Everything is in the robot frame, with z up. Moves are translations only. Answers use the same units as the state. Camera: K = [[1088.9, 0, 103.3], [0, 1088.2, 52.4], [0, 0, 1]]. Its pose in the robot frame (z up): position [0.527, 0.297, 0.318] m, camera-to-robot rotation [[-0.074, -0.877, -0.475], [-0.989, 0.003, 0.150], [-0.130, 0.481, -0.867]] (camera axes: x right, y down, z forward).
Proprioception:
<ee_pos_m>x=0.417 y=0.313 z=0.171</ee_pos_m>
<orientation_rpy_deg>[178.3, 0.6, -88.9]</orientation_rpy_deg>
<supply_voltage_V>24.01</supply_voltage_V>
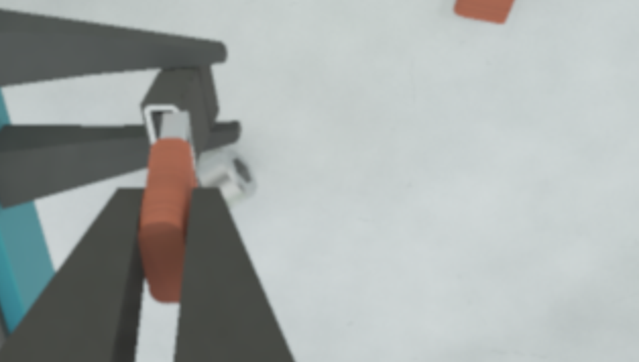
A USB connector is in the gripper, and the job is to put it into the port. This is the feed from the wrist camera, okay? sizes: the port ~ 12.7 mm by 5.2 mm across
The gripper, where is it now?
x=0.417 y=0.313 z=0.171
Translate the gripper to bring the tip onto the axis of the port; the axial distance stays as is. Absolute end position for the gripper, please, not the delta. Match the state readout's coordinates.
x=0.410 y=0.319 z=0.170
